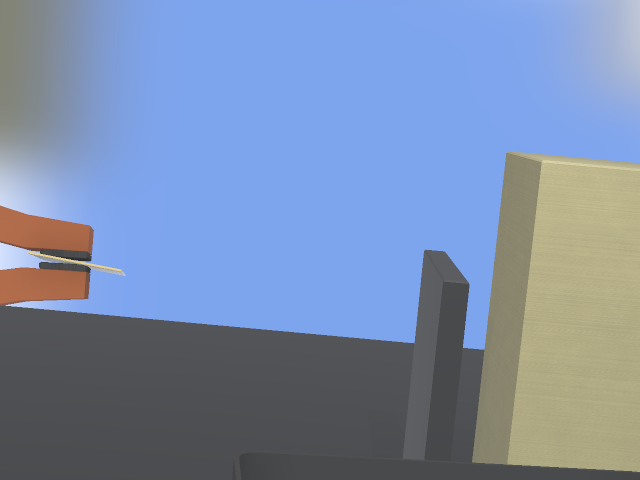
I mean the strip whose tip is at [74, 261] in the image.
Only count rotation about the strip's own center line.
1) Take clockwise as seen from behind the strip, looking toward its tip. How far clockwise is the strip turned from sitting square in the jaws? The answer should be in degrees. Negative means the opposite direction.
-7
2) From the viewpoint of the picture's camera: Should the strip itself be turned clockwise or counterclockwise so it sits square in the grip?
counterclockwise
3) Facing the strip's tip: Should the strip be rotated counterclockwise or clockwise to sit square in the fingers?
counterclockwise
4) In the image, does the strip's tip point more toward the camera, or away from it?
toward
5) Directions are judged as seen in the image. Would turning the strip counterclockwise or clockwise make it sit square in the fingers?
counterclockwise
